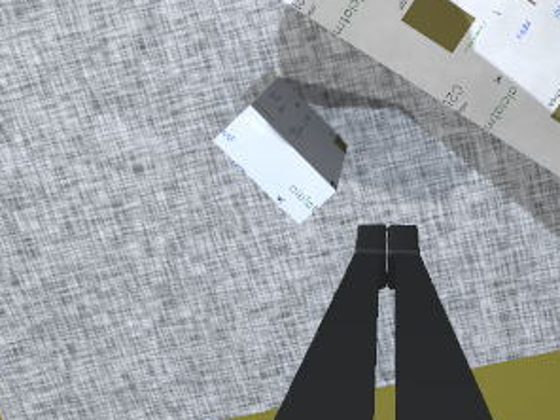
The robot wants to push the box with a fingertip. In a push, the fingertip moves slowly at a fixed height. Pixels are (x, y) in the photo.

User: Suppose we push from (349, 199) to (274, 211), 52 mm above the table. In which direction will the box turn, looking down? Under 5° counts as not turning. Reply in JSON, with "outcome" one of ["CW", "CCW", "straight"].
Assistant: {"outcome": "CW"}
